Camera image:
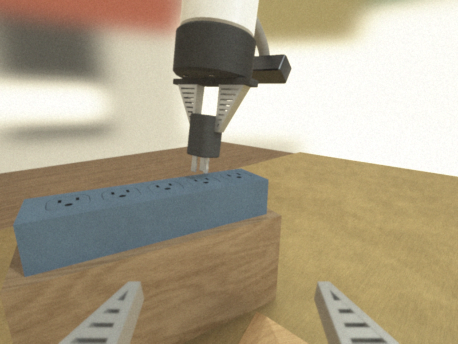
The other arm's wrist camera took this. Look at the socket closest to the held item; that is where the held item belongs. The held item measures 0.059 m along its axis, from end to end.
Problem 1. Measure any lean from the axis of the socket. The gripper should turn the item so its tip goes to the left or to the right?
So the tip goes to the right.
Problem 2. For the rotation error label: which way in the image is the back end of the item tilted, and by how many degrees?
Right, 7.0°
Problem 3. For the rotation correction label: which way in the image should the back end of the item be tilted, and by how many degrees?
Left, 7.0°
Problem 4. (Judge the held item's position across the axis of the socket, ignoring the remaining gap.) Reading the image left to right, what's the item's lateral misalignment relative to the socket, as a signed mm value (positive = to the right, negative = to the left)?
-2.1 mm
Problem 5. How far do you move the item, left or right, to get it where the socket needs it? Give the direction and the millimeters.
2.1 mm right
